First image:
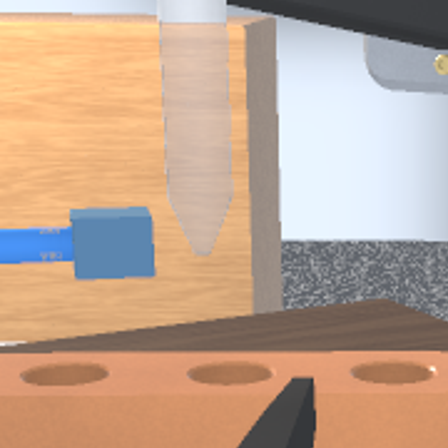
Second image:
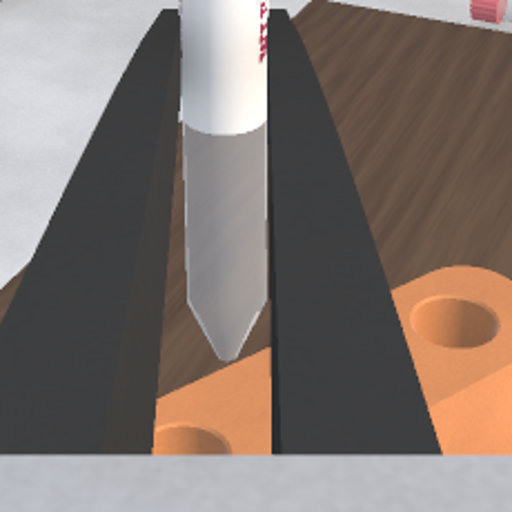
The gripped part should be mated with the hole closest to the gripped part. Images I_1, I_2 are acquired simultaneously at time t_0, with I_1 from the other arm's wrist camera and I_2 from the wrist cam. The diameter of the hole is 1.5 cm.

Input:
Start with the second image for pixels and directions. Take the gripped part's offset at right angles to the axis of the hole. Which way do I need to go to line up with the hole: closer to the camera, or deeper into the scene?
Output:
Deeper into the scene.
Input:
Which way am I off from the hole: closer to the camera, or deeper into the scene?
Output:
Closer to the camera.
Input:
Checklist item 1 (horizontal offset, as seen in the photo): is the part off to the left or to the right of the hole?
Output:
Right
